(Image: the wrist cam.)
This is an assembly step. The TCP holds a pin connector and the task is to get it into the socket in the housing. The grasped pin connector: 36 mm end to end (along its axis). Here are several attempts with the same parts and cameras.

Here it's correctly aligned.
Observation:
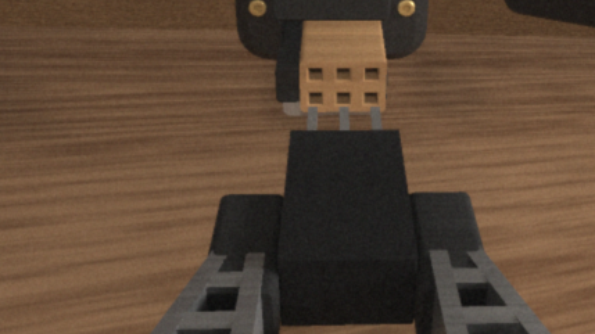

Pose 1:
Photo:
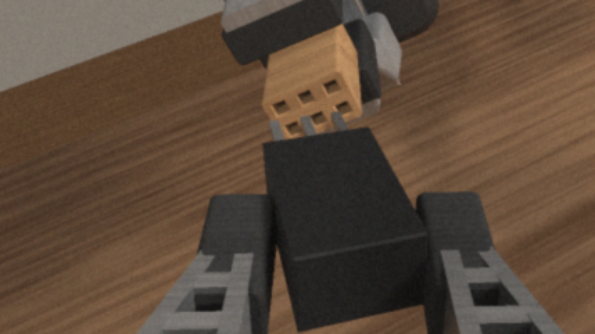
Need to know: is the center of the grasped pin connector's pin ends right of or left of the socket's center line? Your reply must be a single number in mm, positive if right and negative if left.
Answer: -1.0

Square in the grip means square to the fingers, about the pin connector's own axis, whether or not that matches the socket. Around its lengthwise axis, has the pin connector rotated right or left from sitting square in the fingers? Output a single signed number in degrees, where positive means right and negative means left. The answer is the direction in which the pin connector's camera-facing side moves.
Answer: -2

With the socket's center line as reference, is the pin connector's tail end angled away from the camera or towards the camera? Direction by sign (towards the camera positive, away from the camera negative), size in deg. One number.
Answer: 6

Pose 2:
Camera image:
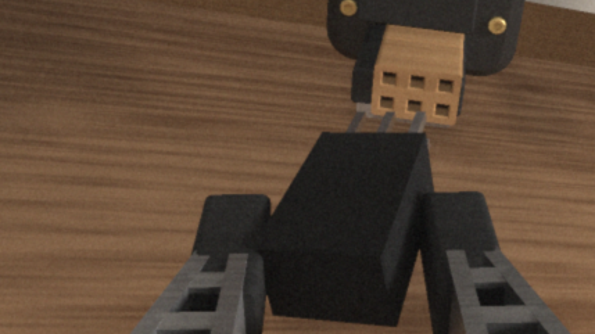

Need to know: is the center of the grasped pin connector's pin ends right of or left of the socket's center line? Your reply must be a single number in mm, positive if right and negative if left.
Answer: -2.7

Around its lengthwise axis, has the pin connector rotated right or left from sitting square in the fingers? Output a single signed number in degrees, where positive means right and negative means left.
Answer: -11

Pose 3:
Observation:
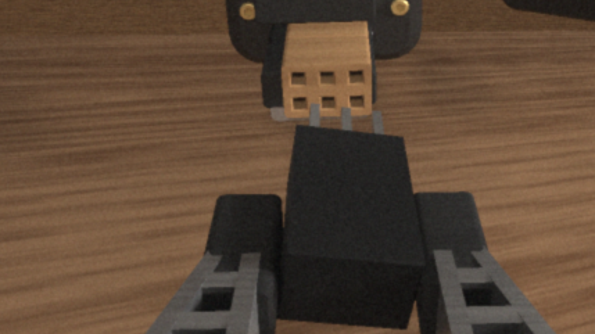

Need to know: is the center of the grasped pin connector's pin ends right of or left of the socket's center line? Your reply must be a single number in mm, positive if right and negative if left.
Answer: 2.7

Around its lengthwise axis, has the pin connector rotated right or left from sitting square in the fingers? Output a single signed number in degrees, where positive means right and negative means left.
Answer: 9

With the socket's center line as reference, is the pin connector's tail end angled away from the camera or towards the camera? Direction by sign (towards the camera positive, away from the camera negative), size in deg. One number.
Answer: 0

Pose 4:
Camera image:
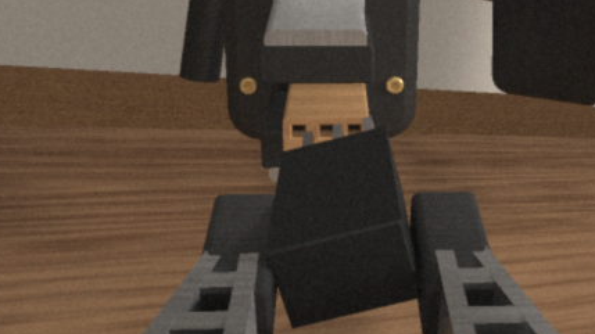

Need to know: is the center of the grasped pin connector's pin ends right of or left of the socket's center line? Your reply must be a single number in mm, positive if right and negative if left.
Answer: 2.8

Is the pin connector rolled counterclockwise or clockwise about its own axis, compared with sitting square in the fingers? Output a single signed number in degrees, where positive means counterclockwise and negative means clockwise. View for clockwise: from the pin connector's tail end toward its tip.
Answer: 15

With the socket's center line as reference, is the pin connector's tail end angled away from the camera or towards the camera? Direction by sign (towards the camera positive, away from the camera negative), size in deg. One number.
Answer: 0
